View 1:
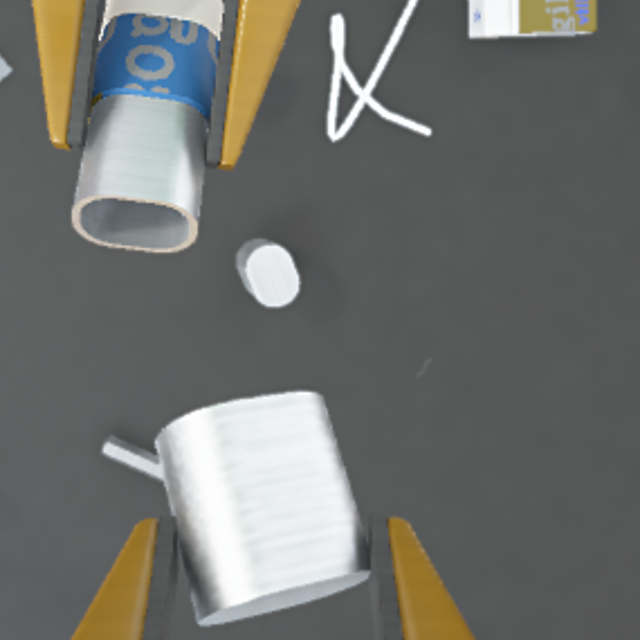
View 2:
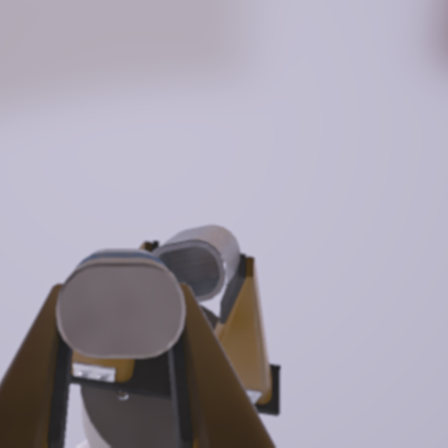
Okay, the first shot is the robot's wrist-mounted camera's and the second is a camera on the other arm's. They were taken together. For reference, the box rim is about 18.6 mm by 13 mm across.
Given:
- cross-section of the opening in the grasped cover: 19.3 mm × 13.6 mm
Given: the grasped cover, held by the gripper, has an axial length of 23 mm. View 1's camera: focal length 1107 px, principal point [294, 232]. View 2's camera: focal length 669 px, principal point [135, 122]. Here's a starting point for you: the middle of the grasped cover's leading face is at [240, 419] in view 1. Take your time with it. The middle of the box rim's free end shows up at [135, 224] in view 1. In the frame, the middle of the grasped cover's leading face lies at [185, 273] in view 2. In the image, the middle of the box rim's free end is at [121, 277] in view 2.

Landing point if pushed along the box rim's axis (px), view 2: [197, 287]
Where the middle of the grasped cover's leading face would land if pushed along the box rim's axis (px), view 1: [253, 229]
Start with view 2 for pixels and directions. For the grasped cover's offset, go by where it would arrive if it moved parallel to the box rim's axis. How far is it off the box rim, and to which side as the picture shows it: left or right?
17 mm to the right
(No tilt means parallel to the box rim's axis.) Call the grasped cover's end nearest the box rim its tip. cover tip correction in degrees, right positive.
19
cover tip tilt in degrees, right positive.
-19
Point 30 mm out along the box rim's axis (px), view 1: [107, 406]
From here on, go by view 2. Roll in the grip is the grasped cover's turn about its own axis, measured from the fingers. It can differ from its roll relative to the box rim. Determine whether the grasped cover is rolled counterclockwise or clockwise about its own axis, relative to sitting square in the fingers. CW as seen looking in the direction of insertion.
Clockwise
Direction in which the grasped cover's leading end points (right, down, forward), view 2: [-0.31, 0.03, -0.95]
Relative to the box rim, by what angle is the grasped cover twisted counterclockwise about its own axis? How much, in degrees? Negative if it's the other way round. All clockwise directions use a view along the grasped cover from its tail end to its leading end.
-13
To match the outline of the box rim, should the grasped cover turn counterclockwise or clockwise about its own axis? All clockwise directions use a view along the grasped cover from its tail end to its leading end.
Counterclockwise
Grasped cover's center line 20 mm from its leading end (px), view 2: [201, 257]
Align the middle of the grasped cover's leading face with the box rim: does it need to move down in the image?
No
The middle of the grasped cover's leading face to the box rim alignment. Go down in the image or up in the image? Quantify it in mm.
Up, 2 mm
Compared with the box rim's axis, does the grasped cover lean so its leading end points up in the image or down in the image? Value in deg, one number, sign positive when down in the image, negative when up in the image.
8
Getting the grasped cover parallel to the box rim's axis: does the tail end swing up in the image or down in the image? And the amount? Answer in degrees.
Down, 8 deg
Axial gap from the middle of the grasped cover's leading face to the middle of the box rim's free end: 31 mm
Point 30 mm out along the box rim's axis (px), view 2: [121, 265]
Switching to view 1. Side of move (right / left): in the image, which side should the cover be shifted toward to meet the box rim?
Left
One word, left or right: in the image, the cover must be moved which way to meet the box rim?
left
